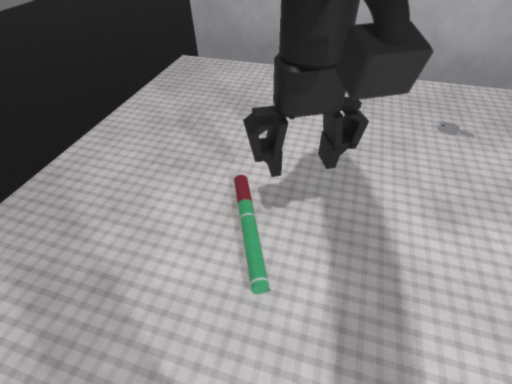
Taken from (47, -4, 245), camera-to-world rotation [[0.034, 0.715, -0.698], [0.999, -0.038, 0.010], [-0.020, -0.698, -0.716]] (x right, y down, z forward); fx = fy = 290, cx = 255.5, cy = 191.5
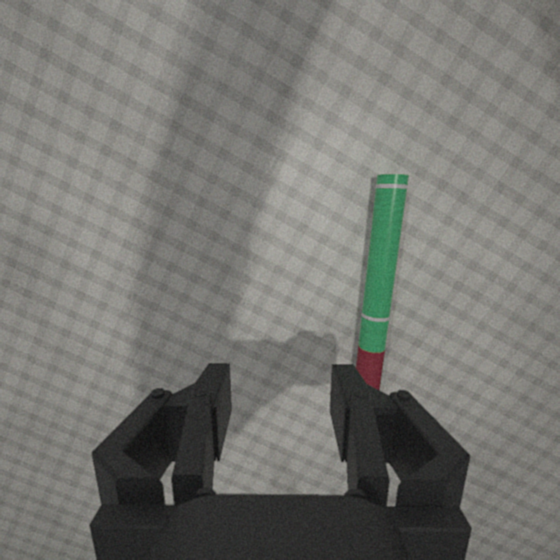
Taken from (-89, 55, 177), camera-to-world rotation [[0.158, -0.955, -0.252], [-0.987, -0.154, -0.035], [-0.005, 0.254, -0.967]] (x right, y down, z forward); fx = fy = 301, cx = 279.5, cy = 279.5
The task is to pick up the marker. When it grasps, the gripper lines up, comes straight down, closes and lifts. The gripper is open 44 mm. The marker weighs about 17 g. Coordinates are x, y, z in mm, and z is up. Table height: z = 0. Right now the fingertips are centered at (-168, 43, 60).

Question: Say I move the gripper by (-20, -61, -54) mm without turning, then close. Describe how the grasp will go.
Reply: It's held firmly, and lifts cleanly.

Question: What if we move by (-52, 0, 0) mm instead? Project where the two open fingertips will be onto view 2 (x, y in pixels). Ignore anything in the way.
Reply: (218, 479) and (308, 480)

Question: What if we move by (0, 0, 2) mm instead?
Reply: (230, 389) and (331, 390)

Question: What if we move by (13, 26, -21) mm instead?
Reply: (190, 331) and (278, 331)

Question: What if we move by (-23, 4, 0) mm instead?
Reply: (216, 428) and (311, 429)
